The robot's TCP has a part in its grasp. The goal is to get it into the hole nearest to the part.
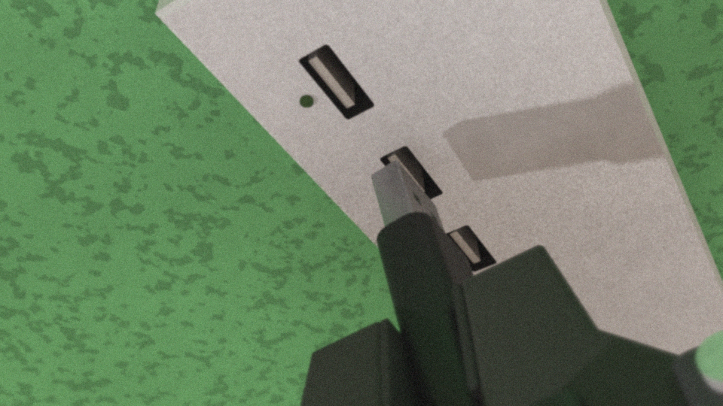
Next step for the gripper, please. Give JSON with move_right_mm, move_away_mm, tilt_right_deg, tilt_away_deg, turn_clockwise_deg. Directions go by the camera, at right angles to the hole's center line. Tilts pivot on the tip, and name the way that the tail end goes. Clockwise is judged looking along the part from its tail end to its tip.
{"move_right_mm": 1.5, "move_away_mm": 3.2, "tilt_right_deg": -8, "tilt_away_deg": 2, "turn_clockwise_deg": 1}
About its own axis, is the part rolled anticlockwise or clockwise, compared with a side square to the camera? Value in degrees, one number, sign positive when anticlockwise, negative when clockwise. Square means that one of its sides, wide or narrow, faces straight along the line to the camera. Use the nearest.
17
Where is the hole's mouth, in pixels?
x=412, y=176
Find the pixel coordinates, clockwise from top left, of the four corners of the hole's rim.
x=378, y=158, x=406, y=145, x=443, y=193, x=417, y=205
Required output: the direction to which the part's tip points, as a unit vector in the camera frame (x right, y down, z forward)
[-0.17, -0.67, 0.73]
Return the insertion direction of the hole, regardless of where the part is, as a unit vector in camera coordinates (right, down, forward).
[-0.04, -0.71, 0.70]
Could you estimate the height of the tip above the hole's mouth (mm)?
6.1
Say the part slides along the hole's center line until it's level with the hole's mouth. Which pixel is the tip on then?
x=400, y=162
